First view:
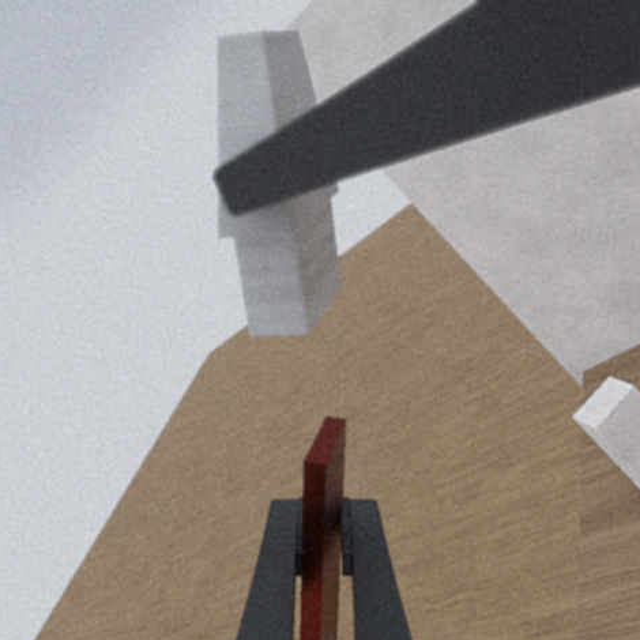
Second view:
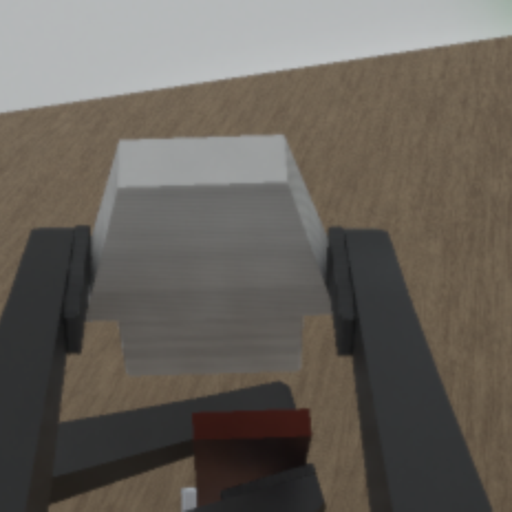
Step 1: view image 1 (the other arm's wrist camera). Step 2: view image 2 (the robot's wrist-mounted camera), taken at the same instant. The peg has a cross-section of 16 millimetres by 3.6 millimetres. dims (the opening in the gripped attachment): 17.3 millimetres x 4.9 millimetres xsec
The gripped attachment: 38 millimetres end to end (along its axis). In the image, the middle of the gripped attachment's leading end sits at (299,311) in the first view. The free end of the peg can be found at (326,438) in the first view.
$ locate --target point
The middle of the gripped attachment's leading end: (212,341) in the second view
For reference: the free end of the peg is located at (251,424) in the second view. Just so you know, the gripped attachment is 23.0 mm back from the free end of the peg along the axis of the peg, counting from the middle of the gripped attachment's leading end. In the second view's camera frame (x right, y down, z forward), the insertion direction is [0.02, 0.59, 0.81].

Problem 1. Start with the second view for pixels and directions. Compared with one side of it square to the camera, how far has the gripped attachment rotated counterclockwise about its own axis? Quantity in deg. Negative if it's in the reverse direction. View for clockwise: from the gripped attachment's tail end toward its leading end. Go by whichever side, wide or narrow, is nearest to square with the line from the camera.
-2
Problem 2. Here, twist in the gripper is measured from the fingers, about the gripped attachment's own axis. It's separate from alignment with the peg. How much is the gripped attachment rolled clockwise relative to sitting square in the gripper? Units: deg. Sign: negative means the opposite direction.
-1
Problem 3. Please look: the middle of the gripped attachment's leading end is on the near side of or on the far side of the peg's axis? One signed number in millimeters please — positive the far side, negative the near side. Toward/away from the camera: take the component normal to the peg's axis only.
3
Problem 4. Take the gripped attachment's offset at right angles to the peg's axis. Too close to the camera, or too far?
Too far.
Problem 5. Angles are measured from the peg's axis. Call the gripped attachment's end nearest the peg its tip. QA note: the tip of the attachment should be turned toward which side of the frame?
Left
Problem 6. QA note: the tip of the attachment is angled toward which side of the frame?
Right
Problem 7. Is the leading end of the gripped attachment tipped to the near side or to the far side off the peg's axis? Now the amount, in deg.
8° to the near side
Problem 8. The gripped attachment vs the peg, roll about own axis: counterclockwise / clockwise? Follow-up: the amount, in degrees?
1° clockwise
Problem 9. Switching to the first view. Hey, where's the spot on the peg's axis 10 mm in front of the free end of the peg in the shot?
(328,382)
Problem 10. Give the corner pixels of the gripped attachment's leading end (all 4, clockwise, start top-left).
(290,291), (342,288), (309,336), (248,338)
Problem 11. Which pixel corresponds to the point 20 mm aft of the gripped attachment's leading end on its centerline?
(280,173)
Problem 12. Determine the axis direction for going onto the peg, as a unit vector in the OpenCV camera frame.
[-0.03, 0.93, 0.36]
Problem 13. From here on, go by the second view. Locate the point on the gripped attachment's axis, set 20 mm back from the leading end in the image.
(207,255)
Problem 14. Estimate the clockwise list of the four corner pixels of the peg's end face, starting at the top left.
(192,412), (309,408), (312,435), (192,439)
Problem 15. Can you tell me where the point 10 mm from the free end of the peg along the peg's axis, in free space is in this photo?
(253,401)
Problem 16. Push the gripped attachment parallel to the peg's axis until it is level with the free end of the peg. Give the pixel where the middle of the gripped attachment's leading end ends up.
(213,398)
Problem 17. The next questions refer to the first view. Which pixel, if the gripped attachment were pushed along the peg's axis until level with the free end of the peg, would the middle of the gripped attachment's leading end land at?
(296,450)
